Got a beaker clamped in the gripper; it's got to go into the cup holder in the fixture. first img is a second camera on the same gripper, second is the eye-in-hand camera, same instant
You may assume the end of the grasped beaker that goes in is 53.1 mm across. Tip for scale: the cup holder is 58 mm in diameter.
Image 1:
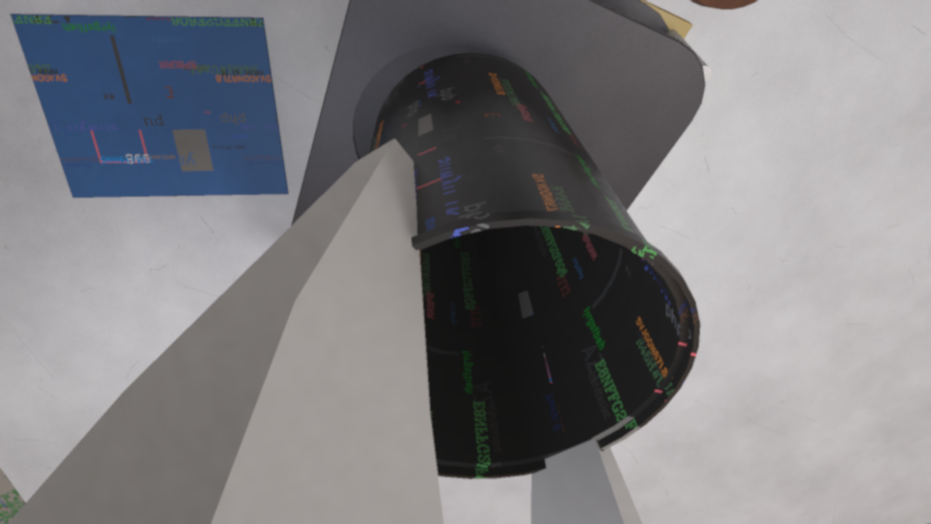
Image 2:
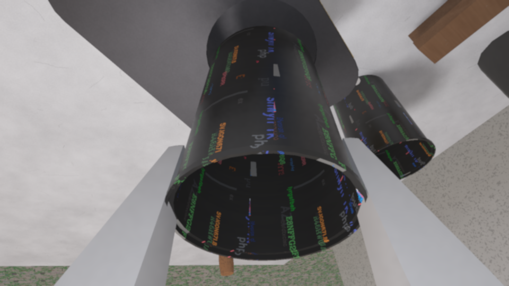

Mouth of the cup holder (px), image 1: (449, 141)
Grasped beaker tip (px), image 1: (467, 146)
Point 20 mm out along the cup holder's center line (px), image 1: (448, 176)
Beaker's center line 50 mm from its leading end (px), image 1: (487, 255)
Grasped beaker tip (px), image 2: (262, 75)
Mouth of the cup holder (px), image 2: (261, 56)
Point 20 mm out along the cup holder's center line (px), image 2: (262, 74)
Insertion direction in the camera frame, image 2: [-0.02, -0.64, 0.76]
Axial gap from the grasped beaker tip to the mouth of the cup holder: 9.3 mm
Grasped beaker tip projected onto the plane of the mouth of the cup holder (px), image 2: (261, 67)
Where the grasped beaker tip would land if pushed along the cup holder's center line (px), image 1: (467, 131)

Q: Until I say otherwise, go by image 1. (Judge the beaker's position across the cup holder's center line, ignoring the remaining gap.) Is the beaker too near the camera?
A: Yes

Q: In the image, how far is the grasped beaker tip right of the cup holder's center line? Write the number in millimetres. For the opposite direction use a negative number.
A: 5.3

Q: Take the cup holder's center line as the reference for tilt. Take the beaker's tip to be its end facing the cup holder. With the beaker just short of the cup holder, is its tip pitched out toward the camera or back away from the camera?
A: Back away from the camera

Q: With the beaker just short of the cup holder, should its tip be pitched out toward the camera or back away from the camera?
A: Out toward the camera

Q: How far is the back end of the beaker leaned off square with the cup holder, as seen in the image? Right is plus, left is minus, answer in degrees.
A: 4°

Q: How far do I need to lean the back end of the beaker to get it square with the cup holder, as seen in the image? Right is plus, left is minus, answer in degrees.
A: -4°

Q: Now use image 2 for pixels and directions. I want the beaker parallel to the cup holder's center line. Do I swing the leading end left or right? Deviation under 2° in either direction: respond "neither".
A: neither
